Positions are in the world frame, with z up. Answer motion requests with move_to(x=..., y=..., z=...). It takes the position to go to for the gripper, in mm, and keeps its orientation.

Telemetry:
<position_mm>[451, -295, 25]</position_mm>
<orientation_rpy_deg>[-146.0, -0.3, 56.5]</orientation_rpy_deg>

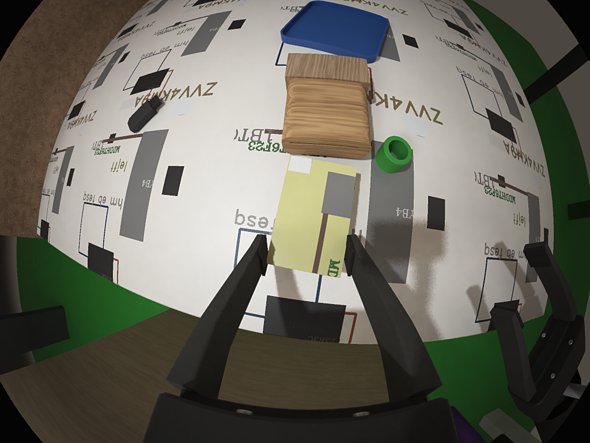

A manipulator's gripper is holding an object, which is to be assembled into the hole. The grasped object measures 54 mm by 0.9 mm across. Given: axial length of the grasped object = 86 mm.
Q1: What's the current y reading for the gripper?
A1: -295 mm
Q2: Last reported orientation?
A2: [-146.0, -0.3, 56.5]
